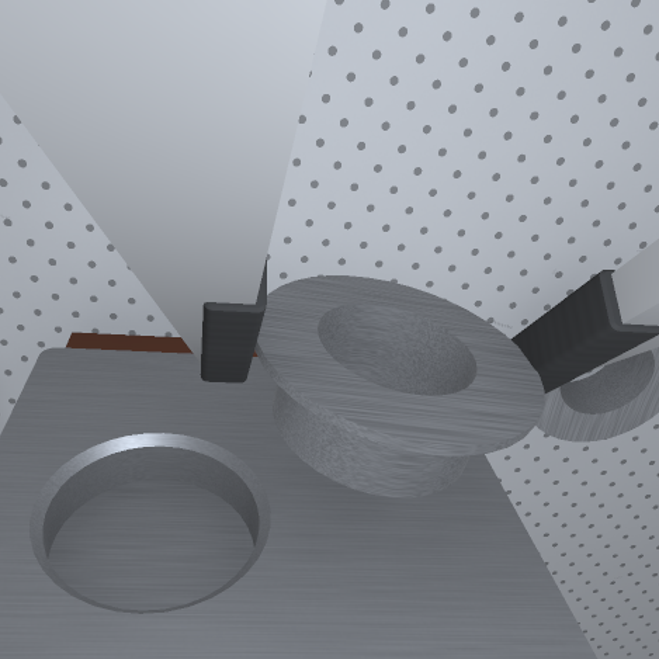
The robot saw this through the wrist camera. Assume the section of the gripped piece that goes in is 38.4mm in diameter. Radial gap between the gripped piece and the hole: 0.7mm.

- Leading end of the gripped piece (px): (369, 422)
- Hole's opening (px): (154, 508)
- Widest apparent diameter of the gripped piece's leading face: 203 px
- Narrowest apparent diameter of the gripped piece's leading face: 120 px
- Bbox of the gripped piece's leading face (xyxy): [272, 363, 467, 497]
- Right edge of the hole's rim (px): (259, 522)
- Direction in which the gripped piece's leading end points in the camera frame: [-0.17, 0.83, 0.53]
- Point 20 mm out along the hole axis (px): (154, 423)
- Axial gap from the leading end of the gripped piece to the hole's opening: 14.3 mm
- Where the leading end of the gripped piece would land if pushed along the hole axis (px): (356, 477)
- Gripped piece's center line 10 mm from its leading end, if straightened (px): (378, 379)
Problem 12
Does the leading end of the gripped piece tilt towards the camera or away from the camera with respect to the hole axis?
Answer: Away
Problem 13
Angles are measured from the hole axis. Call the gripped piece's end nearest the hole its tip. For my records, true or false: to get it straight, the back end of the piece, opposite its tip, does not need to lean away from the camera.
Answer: False
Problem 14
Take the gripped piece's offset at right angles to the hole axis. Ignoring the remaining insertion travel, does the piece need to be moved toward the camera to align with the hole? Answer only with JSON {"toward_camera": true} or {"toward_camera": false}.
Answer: {"toward_camera": true}
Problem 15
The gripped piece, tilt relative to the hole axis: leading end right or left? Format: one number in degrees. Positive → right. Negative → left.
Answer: -5
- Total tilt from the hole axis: 6°
